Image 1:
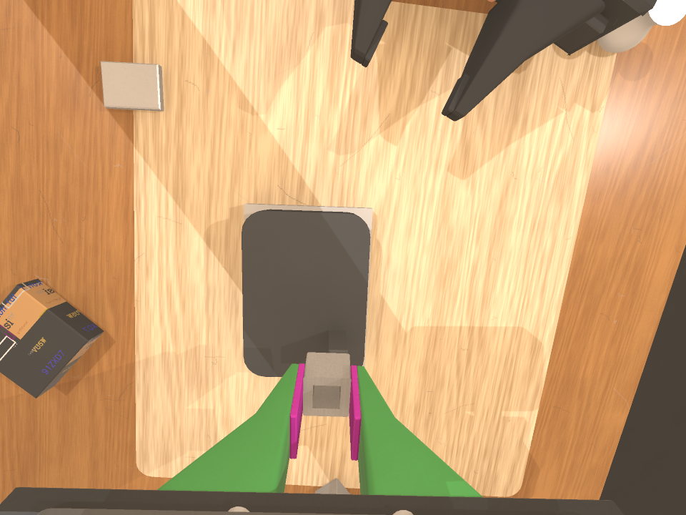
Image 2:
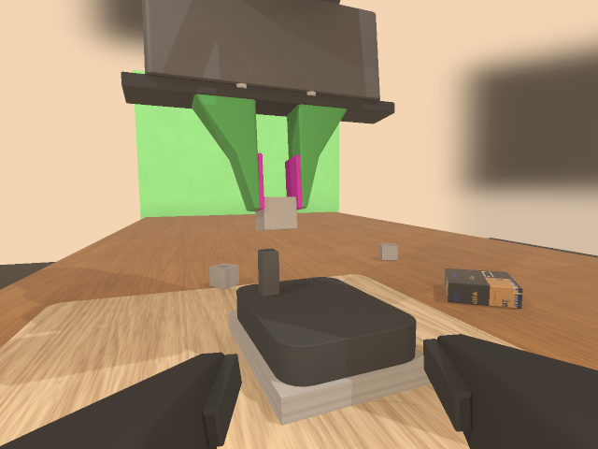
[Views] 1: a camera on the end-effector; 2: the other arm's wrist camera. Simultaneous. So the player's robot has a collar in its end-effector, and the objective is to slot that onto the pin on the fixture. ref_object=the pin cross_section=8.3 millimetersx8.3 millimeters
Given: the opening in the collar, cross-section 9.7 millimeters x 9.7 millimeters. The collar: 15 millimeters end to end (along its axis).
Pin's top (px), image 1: (338, 359)
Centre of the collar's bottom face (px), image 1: (327, 370)
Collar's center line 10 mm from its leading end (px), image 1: (326, 387)
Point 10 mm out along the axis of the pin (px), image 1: (338, 371)
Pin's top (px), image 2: (268, 250)
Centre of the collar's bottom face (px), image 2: (276, 229)
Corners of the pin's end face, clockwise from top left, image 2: (259, 249), (272, 248), (277, 250), (263, 251)
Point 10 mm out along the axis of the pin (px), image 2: (267, 229)
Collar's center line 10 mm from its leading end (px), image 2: (275, 209)
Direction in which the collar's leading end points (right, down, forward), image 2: [0.05, 1.00, -0.02]
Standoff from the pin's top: 9.8 mm
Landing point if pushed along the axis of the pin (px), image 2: (276, 249)
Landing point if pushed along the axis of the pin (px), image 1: (327, 358)

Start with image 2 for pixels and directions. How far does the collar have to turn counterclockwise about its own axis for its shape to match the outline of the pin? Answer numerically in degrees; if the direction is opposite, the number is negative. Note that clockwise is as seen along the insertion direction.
0.6

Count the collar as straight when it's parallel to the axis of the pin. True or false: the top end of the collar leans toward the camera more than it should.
False

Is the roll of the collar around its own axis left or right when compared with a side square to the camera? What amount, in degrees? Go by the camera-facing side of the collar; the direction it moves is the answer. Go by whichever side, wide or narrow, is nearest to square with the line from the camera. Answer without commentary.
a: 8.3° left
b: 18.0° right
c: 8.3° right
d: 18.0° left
b

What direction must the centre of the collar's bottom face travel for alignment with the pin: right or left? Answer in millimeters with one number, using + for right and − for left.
-4.2

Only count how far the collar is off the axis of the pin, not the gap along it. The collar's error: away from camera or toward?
Away from the camera.

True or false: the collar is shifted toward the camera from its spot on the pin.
False

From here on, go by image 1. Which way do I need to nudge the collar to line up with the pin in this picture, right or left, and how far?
Right, 4.3 mm

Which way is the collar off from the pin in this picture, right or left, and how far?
Left, 4.3 mm
